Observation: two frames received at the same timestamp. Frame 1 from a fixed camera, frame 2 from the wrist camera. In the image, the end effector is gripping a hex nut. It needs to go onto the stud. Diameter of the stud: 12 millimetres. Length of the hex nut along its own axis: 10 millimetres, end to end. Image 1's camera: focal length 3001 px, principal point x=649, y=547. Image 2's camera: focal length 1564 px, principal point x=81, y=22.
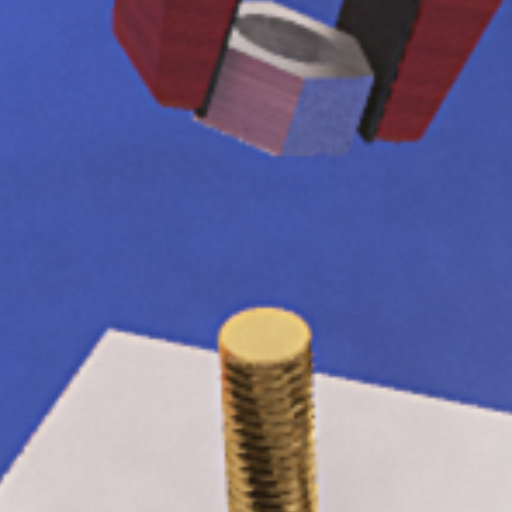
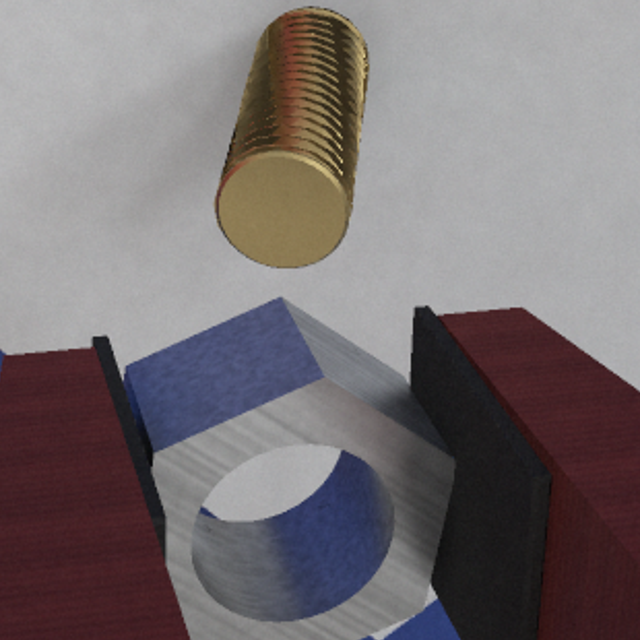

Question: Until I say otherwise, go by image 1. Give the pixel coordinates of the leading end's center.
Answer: x=262, y=117
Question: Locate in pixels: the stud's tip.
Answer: x=264, y=334
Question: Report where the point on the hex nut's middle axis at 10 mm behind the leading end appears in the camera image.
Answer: x=287, y=40
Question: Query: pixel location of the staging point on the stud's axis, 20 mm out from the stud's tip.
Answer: x=258, y=200
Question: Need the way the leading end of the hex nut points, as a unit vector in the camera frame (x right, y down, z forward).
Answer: [-0.34, 0.83, 0.44]
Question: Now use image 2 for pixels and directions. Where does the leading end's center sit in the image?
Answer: x=252, y=440
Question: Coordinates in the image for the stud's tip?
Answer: x=281, y=213
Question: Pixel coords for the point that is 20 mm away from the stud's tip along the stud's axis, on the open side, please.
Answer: x=254, y=347
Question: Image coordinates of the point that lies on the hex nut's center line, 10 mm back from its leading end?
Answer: x=292, y=532
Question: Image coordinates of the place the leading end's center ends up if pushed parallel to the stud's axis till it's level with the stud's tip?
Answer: x=295, y=209
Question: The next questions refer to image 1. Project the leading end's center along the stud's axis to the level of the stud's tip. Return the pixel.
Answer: x=272, y=330
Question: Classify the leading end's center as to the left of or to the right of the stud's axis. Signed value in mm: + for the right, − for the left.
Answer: 1
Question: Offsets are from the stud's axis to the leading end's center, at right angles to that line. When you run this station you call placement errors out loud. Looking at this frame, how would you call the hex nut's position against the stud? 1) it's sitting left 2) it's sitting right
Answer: 2
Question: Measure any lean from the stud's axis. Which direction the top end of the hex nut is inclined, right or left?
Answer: It is inclined to the right.
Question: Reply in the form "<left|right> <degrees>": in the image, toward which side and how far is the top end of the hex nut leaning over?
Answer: right 19
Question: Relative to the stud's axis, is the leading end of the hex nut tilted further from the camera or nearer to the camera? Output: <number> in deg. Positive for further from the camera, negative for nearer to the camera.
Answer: -10
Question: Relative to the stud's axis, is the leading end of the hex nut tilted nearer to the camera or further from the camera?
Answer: Nearer
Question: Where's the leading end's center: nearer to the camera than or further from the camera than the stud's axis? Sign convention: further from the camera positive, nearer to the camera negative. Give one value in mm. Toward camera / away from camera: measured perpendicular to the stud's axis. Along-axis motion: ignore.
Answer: 1
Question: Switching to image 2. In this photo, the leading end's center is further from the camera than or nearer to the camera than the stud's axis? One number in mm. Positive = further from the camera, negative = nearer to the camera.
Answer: -1
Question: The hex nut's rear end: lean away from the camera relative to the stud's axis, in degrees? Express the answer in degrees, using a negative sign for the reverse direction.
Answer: -7
